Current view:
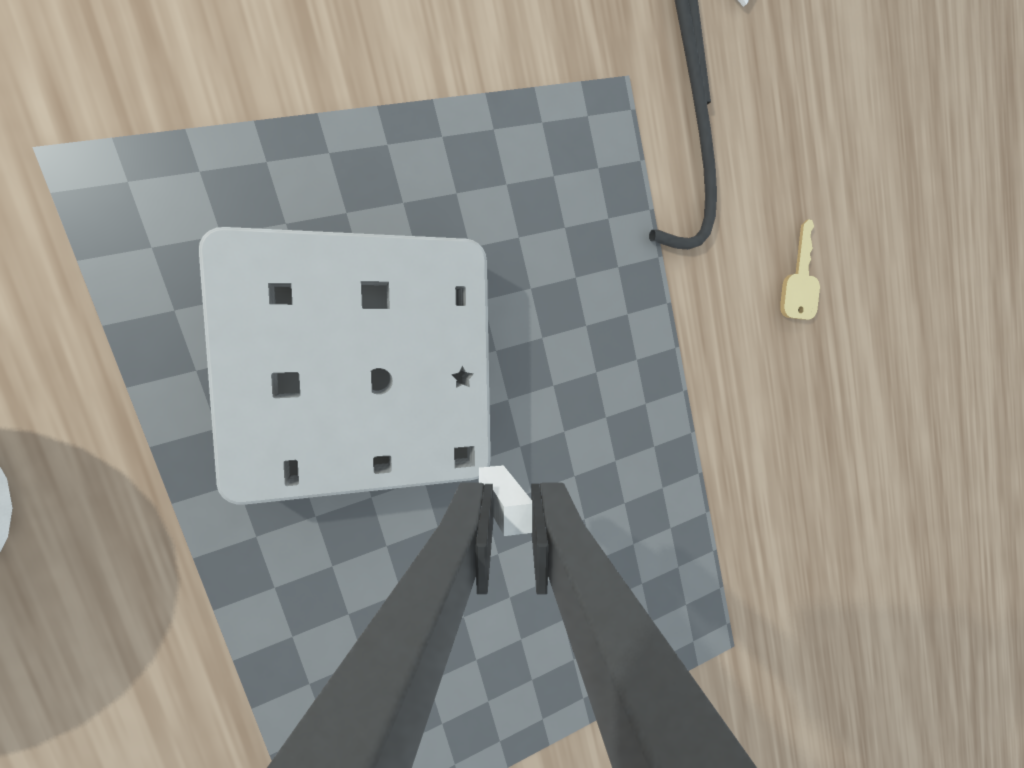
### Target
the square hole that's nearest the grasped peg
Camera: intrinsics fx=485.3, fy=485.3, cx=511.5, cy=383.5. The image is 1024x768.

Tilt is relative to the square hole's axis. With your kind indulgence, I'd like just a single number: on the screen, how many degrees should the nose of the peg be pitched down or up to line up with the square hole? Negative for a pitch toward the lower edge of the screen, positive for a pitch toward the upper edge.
-3°

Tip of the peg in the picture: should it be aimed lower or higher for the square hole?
lower

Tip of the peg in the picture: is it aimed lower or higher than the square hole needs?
higher

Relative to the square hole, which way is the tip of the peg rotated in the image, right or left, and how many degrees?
Right, 3 degrees

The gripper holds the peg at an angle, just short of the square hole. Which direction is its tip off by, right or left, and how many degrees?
Right, 3 degrees

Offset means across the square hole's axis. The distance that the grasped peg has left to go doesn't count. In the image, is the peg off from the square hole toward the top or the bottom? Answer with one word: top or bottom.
top

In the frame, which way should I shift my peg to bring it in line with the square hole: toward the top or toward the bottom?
bottom
